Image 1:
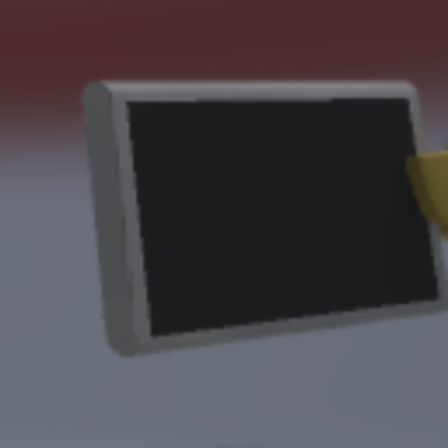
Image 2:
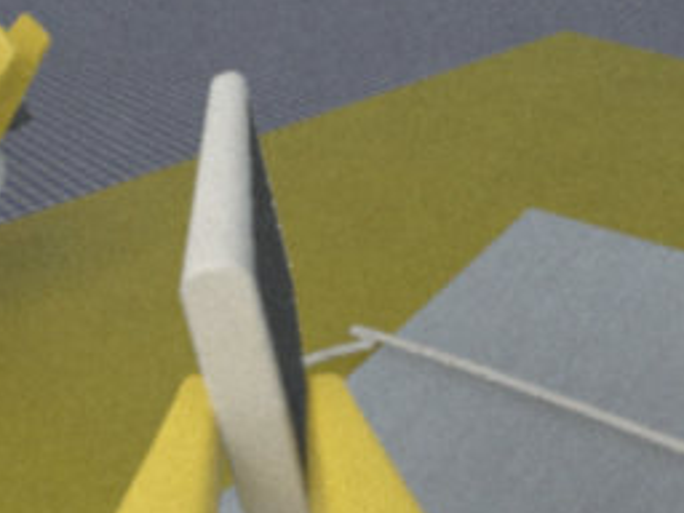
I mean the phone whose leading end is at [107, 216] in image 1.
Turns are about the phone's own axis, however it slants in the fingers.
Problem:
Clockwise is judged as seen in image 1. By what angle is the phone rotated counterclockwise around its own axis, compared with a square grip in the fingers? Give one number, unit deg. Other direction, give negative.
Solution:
-13

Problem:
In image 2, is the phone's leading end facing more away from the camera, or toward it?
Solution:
away
